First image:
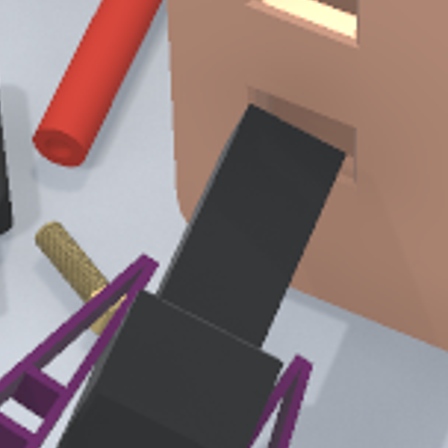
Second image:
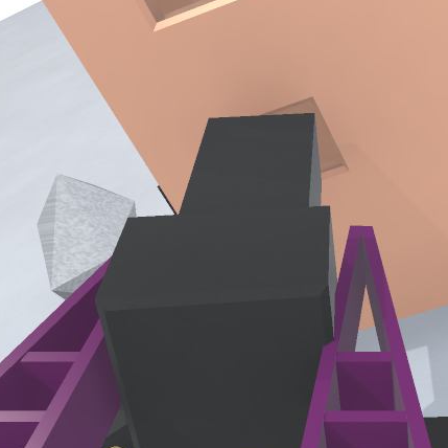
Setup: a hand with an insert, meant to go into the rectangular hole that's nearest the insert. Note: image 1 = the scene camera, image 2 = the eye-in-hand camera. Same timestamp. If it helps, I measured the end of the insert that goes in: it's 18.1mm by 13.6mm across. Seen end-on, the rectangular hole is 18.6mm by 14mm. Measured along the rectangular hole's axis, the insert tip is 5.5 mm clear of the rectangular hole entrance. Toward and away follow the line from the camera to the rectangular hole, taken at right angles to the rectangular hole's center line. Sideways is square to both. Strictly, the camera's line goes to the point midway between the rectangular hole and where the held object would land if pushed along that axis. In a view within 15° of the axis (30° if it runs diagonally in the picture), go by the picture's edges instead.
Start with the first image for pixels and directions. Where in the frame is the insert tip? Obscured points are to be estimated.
x=286, y=146
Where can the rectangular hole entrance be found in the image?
x=301, y=137
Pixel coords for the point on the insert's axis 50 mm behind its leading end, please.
x=180, y=380
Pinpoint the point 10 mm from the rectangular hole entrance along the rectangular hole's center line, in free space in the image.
x=274, y=178
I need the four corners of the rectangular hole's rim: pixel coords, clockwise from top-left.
x=252, y=90, x=351, y=129, x=350, y=182, x=253, y=143
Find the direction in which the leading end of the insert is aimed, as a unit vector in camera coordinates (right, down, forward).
[0.33, -0.78, 0.53]
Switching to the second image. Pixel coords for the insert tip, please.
x=267, y=149
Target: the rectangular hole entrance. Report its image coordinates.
x=281, y=151
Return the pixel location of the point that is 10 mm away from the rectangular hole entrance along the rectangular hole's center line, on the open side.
x=271, y=178
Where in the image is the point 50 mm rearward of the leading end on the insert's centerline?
x=241, y=308
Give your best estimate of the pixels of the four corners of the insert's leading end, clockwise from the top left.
x=213, y=119, x=311, y=114, x=318, y=178, x=223, y=183
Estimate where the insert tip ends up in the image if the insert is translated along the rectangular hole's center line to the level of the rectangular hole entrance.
x=272, y=135
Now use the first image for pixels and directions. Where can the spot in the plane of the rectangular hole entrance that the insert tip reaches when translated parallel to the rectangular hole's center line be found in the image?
x=301, y=123
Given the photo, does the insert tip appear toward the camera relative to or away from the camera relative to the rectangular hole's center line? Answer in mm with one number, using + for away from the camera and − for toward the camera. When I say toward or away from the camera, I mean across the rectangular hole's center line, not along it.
-3.2
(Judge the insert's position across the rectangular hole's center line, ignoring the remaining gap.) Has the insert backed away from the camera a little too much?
No
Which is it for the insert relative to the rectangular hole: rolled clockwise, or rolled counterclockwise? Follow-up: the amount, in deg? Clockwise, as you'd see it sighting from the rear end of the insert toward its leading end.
Clockwise, 20°
